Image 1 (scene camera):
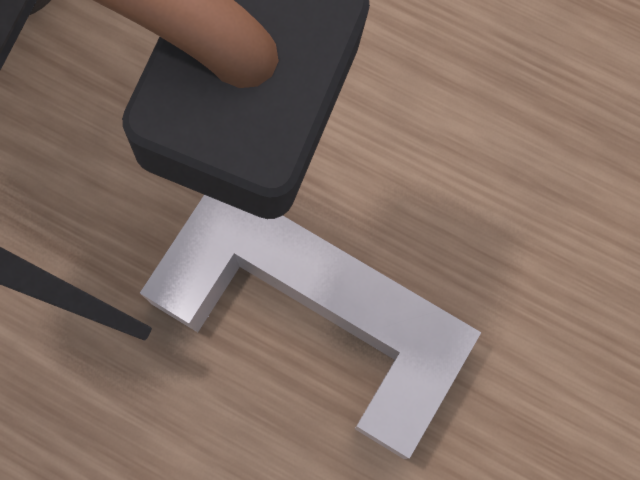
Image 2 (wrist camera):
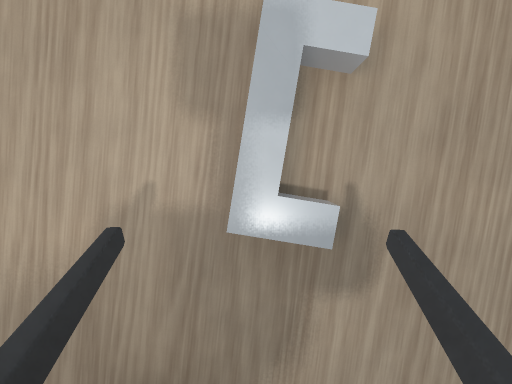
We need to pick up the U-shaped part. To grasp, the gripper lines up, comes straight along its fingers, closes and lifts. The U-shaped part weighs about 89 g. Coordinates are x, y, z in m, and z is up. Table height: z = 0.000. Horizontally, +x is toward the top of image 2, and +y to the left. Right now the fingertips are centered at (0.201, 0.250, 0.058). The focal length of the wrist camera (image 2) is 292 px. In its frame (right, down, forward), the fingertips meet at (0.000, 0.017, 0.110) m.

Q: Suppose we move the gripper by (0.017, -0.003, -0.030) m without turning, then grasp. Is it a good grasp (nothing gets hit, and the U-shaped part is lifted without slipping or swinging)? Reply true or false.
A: false
